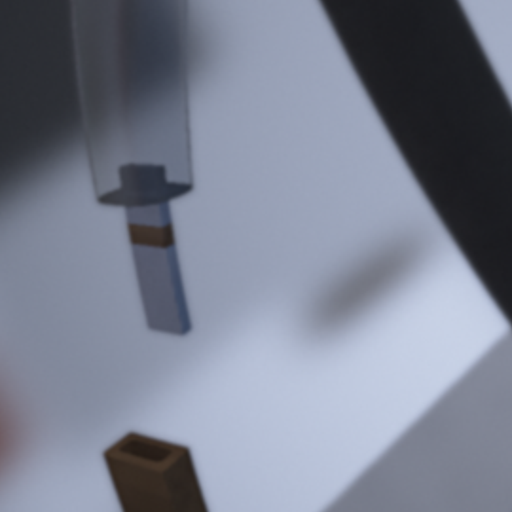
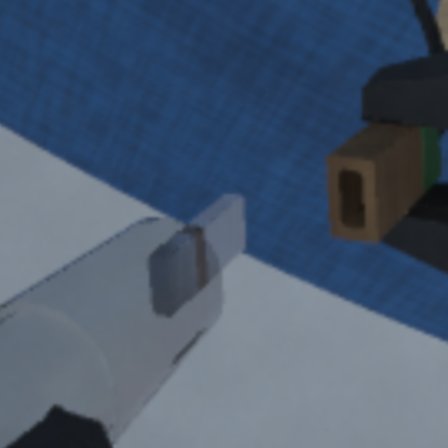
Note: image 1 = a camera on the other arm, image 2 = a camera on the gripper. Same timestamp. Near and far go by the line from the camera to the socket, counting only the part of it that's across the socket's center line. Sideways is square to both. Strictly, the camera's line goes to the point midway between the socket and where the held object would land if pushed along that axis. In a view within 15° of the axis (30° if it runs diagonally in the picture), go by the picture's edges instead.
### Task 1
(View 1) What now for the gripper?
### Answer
Swing the grasped insert's tail end 2° right and 2° away from the camera, pivoting on its leading end. Shift the grasped insert 6.5 mm left and 6.3 mm towards the camera. Then push it straight in.
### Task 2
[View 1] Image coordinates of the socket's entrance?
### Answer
(145, 450)
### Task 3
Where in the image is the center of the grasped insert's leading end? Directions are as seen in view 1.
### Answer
(170, 329)
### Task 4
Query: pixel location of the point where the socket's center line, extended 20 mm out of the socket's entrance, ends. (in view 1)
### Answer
(104, 276)
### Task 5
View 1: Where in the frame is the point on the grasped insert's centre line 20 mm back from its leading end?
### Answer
(139, 155)
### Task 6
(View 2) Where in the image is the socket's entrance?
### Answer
(351, 199)
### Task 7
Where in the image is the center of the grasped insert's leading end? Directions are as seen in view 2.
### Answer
(236, 220)
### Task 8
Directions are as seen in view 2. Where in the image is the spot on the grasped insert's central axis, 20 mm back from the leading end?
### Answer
(154, 291)
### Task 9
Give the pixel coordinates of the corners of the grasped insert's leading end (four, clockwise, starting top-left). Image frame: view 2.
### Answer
(225, 191), (243, 194), (247, 248), (229, 245)
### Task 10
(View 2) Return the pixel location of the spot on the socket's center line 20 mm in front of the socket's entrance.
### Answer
(279, 264)
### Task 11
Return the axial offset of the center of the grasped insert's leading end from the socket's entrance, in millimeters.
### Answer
11.0
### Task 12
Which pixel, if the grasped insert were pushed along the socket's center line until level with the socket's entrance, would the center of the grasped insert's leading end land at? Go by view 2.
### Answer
(278, 188)
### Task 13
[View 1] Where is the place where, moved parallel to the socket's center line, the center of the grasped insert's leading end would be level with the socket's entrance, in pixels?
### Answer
(189, 415)
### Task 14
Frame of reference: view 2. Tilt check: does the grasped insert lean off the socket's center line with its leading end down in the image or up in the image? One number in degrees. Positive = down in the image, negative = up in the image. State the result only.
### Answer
-2
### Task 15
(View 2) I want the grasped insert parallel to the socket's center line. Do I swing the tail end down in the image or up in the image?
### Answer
up
